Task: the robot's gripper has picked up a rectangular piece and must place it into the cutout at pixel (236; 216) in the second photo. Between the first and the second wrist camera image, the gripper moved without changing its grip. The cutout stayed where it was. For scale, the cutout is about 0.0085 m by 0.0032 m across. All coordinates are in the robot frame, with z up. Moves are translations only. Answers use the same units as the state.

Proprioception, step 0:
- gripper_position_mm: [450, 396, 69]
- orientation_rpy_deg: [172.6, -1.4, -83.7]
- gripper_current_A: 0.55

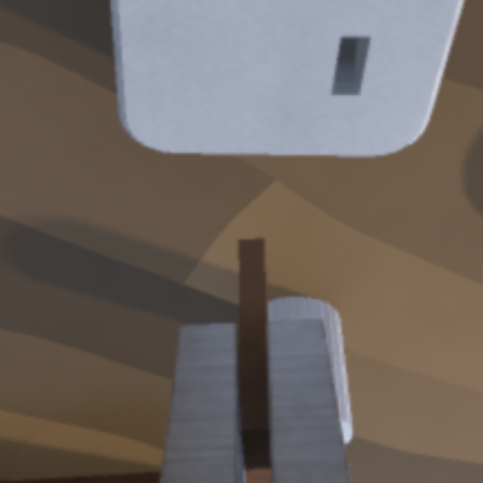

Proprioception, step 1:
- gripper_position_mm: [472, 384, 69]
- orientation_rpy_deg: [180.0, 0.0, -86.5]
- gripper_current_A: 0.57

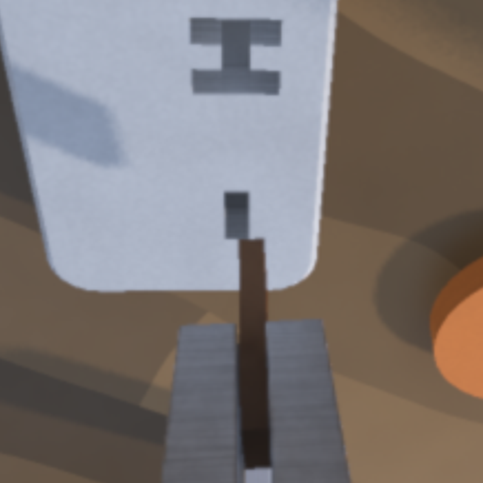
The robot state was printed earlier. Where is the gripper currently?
[472, 384, 69]
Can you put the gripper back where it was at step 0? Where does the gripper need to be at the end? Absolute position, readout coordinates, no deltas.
[450, 396, 69]
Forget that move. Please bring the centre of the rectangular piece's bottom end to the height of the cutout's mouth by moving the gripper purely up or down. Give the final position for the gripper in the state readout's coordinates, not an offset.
[472, 384, 59]
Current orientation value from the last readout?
[180.0, 0.0, -86.5]
